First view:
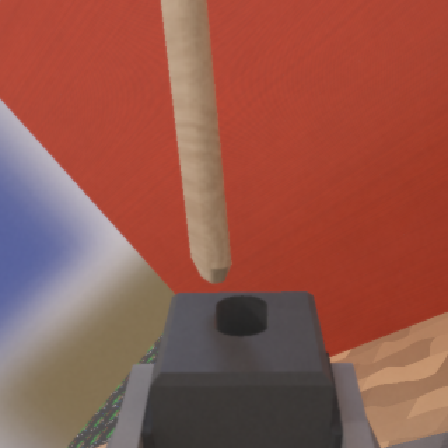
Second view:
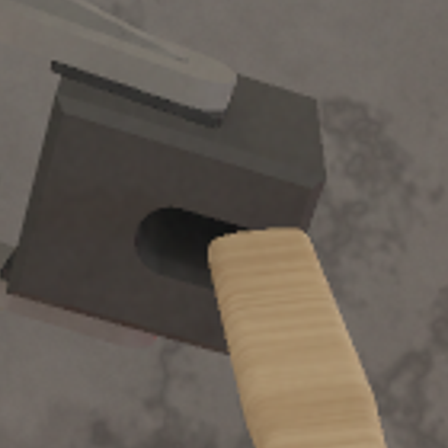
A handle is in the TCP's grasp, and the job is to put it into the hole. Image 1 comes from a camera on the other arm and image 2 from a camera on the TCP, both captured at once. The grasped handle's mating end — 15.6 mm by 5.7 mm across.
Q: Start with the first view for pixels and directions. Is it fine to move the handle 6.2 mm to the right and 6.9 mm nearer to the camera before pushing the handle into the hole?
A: Not yet. Tilt the handle's back end 4° to the right and 5° nearer to the camera, pivoting on its leading end. Roll it 22° clockwise, as seen from its back end. Then make that move, and slide it straight in.
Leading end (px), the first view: [212, 277]
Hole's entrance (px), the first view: [241, 314]
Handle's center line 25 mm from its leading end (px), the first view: [200, 162]
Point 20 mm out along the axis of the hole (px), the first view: [240, 225]
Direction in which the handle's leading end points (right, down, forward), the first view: [0.09, 0.91, 0.39]
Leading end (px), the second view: [256, 241]
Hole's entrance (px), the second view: [202, 251]
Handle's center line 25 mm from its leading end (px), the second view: [275, 301]
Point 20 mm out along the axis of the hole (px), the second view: [199, 304]
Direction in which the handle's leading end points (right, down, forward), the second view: [-0.14, -0.48, 0.87]
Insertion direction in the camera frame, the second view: [-0.05, -0.52, 0.85]
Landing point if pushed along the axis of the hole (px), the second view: [256, 226]
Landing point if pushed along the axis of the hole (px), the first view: [213, 302]

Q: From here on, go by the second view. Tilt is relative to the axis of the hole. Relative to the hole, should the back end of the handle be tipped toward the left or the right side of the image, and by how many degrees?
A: Toward the left side, 6 degrees
